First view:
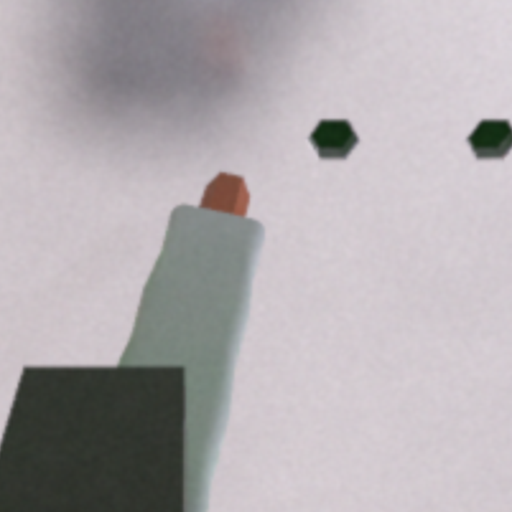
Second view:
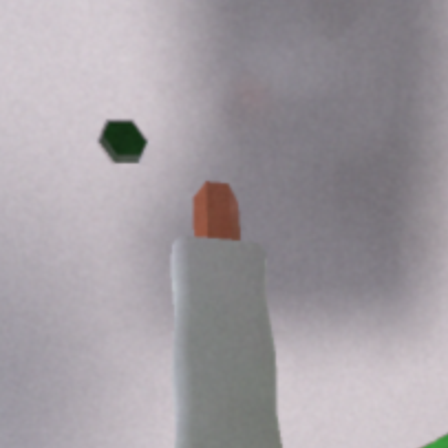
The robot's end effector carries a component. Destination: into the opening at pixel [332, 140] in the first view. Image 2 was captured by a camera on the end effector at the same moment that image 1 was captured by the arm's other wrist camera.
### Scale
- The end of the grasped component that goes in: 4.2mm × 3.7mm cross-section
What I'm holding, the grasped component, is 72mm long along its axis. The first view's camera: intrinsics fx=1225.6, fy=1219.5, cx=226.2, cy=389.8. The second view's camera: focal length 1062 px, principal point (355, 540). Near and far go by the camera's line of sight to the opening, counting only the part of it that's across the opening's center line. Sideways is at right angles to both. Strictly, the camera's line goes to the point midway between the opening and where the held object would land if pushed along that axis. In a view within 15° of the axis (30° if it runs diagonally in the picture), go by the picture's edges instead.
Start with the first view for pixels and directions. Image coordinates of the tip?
(228, 191)
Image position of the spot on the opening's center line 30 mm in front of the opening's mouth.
(357, 328)
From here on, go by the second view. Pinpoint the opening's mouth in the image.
(123, 143)
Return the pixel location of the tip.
(215, 198)
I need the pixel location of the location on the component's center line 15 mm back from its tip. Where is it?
(220, 298)
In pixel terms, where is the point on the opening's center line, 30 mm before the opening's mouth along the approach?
(61, 286)
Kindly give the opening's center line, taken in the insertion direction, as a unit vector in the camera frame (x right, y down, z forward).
[0.00, -0.66, 0.75]
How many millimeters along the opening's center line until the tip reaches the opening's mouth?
11 mm
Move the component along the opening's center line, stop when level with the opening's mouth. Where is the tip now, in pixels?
(226, 153)
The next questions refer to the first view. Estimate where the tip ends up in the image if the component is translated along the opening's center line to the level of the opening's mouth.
(227, 131)
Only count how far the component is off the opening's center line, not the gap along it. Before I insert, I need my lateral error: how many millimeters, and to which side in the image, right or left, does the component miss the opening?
10 mm, left
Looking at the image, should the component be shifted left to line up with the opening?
No
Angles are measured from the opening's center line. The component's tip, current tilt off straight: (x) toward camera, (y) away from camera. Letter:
y
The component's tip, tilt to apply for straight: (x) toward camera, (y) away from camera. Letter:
x
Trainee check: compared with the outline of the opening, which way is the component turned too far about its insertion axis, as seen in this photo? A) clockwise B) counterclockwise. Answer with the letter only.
A
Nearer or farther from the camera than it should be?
nearer
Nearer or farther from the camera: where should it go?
farther
